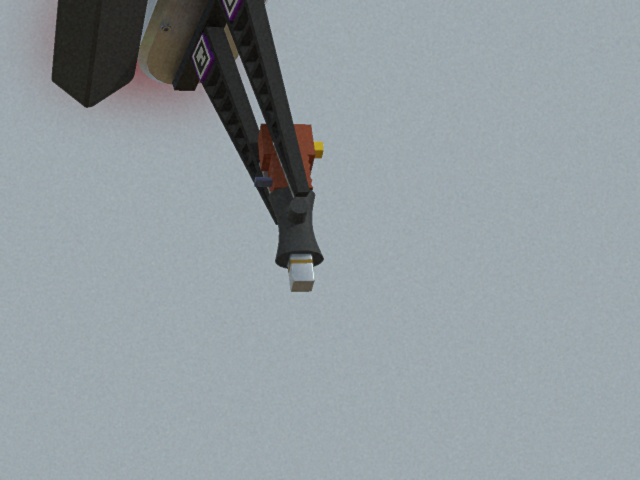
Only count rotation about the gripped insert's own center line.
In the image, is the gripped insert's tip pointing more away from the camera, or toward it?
Toward
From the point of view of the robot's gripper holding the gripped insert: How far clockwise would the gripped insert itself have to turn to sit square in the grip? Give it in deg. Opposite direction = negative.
-15
